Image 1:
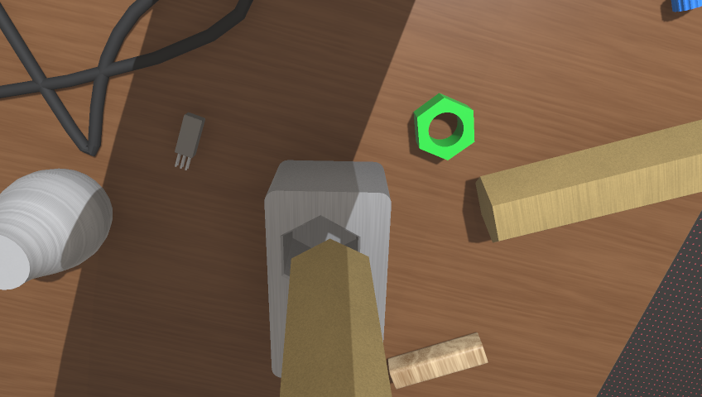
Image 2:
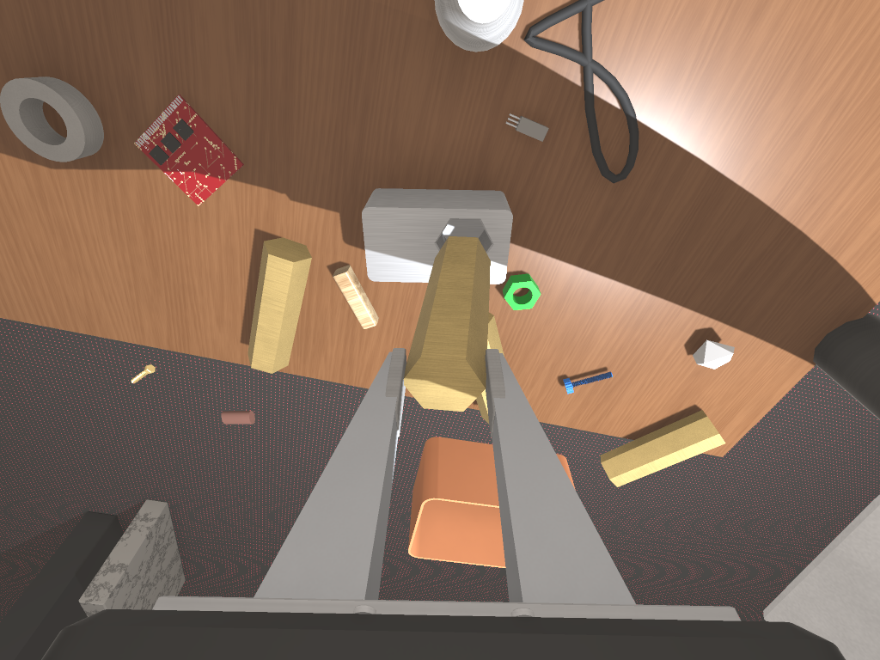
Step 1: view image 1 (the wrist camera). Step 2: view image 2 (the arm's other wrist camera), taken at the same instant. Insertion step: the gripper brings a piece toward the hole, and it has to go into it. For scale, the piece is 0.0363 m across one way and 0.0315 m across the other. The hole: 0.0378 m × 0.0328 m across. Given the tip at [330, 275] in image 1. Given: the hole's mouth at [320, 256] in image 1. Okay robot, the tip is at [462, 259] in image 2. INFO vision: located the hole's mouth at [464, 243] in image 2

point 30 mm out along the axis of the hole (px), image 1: [316, 294]
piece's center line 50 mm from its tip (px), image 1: [334, 368]
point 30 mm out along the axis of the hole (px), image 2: [465, 263]
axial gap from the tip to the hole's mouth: 14.2 mm
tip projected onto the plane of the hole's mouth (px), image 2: [462, 250]
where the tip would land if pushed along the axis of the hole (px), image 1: [331, 259]
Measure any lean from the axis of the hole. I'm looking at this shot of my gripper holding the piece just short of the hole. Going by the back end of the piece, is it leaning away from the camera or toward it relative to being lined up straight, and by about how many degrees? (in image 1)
Away from the camera, 5°
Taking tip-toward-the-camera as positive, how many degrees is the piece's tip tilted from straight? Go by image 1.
5 degrees
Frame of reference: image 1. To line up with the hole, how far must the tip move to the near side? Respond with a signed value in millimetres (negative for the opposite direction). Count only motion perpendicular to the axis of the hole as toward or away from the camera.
0.8
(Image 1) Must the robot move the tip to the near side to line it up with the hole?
yes
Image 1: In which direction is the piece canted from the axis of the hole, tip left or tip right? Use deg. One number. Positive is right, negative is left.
-4
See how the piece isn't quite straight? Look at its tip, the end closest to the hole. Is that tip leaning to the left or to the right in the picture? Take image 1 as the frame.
Left
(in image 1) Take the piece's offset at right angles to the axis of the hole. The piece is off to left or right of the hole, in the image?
Right
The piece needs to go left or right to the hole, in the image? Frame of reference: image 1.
Left
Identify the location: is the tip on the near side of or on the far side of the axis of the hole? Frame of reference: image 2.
far side
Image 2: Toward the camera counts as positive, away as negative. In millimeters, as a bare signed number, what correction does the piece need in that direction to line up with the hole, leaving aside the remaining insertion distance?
4.6
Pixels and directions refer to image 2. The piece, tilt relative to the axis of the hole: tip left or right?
right
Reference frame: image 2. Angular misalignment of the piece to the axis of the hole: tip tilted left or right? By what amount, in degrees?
right, 6°
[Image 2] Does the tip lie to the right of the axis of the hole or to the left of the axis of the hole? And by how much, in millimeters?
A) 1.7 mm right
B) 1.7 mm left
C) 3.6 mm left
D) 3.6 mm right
B
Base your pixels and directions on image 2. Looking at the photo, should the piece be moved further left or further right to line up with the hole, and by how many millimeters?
Further right, 1.7 mm
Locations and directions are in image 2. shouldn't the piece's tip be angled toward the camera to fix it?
no
